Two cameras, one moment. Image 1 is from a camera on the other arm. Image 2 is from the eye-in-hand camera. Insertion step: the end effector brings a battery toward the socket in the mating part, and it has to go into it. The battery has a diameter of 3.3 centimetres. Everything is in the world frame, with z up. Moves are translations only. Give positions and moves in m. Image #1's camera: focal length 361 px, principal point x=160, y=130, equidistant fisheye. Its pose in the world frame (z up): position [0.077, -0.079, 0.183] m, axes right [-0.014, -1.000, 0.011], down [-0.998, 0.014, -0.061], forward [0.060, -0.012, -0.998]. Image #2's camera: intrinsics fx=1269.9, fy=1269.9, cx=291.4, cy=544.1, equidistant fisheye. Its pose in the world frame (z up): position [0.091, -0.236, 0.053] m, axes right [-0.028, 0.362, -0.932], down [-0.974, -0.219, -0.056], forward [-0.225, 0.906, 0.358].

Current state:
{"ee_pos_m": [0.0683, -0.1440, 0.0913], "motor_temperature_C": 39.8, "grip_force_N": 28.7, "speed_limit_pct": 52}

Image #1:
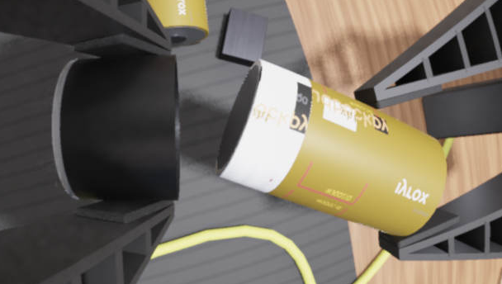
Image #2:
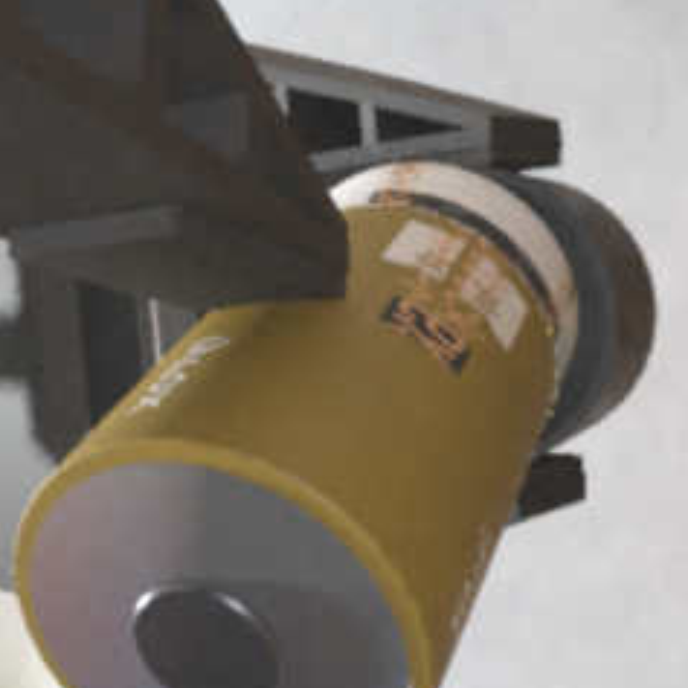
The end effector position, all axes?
[0.0683, -0.1440, 0.0913]
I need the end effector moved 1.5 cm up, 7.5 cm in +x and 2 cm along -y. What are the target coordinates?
[0.1433, -0.1640, 0.1063]
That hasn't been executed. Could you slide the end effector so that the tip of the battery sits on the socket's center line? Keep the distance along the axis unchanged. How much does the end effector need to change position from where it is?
[-0.0026, 0.0001, 0.0012]
